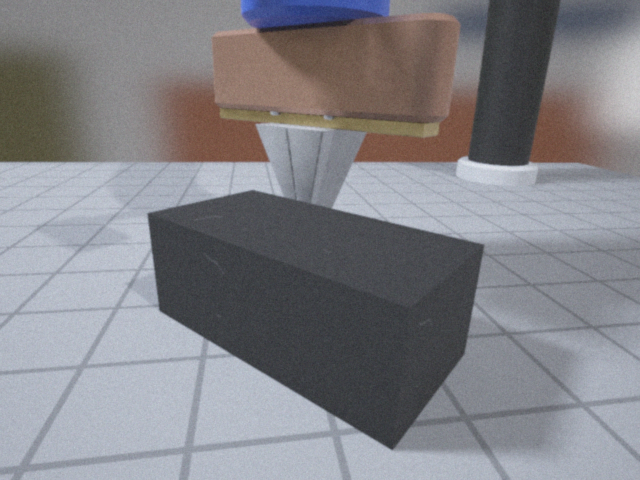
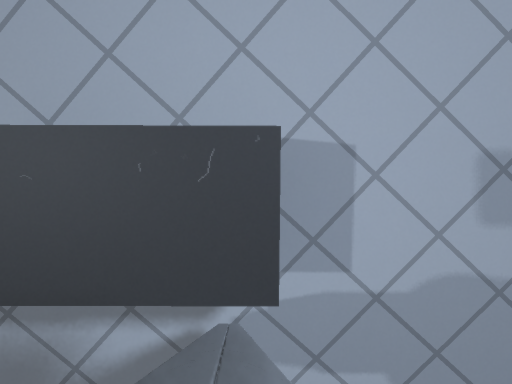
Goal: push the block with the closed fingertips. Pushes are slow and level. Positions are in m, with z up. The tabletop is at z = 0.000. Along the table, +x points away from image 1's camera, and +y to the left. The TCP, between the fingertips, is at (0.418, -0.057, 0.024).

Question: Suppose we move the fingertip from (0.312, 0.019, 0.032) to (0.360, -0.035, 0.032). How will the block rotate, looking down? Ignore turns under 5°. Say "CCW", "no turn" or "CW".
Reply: CW

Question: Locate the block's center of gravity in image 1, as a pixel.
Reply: (302, 281)
